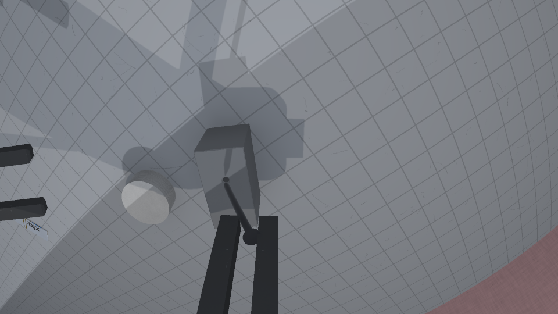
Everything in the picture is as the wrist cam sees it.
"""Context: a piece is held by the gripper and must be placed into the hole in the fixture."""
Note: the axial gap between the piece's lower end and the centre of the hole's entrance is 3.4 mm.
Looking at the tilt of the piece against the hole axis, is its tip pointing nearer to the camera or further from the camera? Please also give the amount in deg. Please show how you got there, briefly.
Tip at (225, 182)
50 mm back along its center line: (239, 213)
If it were straight, that would be at (212, 227)
The difference has a component of 17.3 px nearer to the camera
At about 1.3 px/mm, that's 17.3 / 1.3 = 13.3 mm
Its tail end leans asin(13.3 / 50) = 15° that way, so its tip points further from the camera
Answer: 15 deg further

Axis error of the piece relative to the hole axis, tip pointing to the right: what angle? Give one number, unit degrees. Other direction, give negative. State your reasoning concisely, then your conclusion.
Tip at (225, 182)
50 mm back along its center line: (239, 213)
If it were straight, that would be at (212, 227)
The difference has a component of 22.5 px to the right
At about 1.71 px/mm, that's 22.5 / 1.71 = 13.2 mm
Its tail end leans asin(13.2 / 50) = 15° that way, so its tip points to the left
Answer: -15
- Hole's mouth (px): (225, 180)
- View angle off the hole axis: 33 deg
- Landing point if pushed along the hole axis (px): (225, 180)
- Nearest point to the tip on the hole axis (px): (225, 182)
